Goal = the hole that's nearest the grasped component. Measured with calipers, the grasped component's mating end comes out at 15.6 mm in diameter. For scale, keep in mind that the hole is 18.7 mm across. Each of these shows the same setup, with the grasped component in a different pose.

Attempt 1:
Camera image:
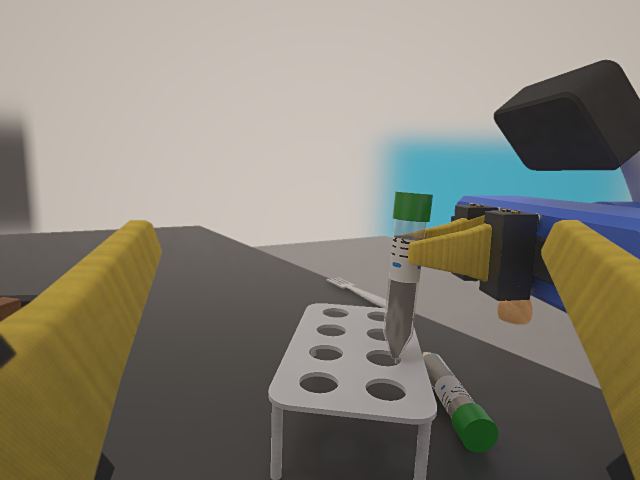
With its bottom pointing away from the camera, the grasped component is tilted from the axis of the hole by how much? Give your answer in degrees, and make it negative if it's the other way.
-1.8

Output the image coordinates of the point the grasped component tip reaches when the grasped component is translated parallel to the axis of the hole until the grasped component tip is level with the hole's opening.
(394,358)

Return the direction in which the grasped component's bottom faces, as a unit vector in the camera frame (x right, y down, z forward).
[-0.08, 0.99, 0.15]

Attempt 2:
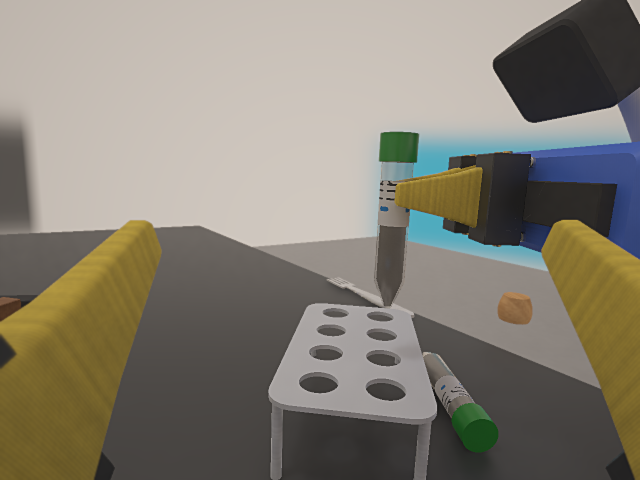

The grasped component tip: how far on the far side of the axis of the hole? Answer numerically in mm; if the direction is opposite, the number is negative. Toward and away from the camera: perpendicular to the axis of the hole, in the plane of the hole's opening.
0.0

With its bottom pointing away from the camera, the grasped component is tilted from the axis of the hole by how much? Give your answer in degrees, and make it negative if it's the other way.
0.0

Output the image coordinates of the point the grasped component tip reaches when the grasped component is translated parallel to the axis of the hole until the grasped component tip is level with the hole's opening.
(383,357)

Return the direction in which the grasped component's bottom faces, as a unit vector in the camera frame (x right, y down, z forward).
[-0.04, 0.98, 0.17]
